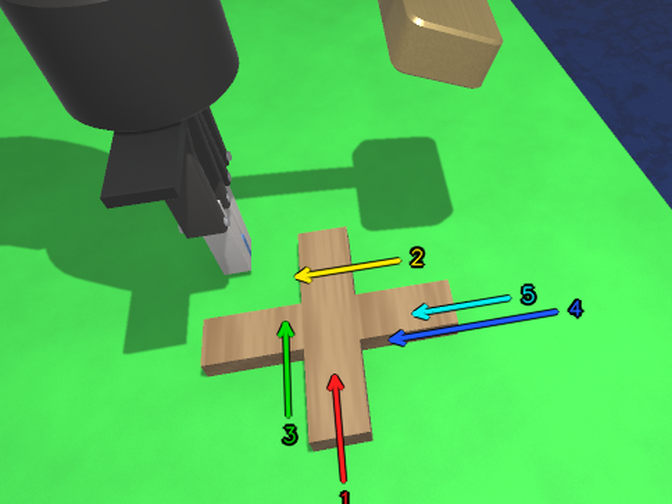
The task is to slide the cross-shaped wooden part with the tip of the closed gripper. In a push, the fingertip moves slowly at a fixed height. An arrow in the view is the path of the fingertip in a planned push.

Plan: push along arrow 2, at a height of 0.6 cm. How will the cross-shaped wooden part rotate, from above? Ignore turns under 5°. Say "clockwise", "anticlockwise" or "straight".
anticlockwise
